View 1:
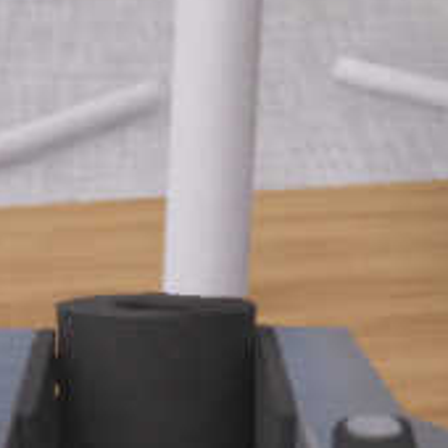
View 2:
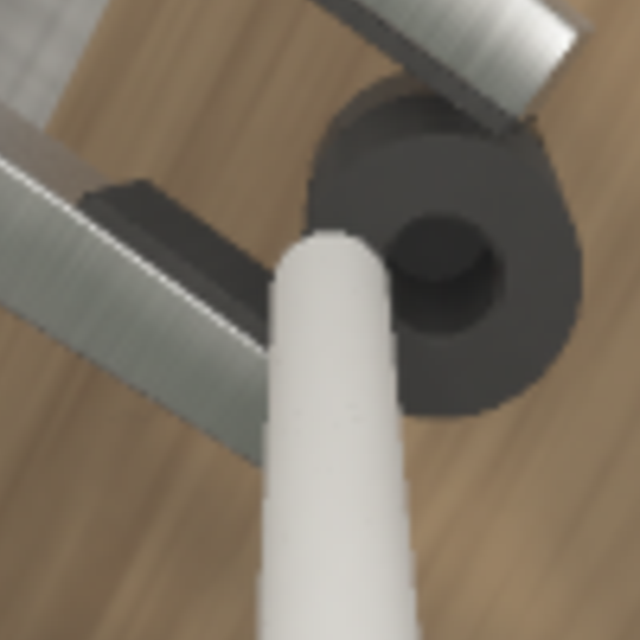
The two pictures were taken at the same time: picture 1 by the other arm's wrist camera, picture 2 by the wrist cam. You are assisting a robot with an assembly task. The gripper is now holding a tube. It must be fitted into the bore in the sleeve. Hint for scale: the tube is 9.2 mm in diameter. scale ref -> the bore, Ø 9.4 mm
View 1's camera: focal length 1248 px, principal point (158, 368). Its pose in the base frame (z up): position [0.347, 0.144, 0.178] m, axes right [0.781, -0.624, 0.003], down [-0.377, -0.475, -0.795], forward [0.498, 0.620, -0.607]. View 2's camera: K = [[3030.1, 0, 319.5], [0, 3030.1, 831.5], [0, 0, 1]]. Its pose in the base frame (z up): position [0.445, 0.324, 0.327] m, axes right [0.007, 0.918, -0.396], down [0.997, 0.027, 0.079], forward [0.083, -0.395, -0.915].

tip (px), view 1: (205, 293)
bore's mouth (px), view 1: (156, 304)
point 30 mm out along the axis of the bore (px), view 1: (155, 34)
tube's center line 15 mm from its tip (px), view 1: (212, 154)
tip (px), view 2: (330, 289)
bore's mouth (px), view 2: (440, 279)
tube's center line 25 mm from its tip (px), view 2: (332, 381)
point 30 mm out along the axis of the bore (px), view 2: (449, 360)
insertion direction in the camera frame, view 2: [0.02, -0.36, 0.93]
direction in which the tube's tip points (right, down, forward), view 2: [0.00, -0.43, 0.90]
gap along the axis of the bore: 2.0 mm
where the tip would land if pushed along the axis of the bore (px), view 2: (330, 284)
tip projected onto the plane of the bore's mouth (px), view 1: (205, 311)
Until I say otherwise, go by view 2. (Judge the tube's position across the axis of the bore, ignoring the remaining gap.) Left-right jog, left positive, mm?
-8.8 mm
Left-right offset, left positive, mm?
8.8 mm
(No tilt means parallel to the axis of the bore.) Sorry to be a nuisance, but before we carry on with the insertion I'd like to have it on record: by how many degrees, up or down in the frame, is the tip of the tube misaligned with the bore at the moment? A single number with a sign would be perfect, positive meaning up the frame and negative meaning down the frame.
+4.1°
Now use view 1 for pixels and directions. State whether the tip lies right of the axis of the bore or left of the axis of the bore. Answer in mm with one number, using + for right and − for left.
5.5
